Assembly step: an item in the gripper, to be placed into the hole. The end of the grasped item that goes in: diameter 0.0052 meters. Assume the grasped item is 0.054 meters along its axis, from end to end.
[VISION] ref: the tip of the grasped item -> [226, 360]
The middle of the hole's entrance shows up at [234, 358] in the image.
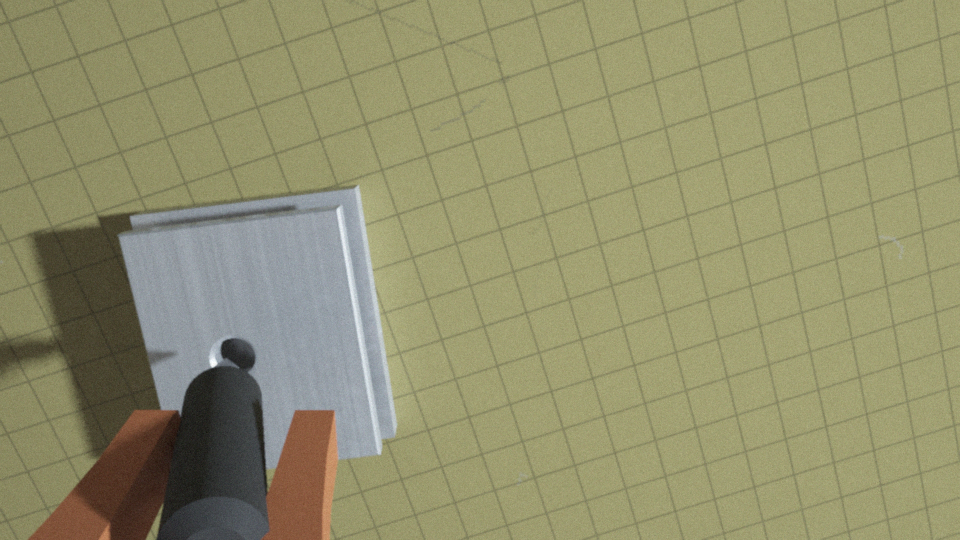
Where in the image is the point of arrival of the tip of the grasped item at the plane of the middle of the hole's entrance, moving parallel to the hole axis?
[239, 344]
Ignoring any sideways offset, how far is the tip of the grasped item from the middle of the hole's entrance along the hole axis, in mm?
7.7 mm
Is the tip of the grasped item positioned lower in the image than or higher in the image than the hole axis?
higher
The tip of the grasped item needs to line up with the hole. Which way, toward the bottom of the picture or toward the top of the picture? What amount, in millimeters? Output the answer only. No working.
down, 2.5 mm
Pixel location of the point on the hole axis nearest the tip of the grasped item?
[220, 375]
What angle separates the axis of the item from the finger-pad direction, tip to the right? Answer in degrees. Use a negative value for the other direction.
-15
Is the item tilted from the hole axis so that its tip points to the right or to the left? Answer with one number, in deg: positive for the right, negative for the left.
-15
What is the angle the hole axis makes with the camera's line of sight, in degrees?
26°
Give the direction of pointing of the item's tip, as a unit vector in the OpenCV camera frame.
[-0.31, -0.23, 0.92]
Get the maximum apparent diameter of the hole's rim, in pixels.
41 px
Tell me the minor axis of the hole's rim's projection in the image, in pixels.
37 px
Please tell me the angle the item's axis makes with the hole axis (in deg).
15°
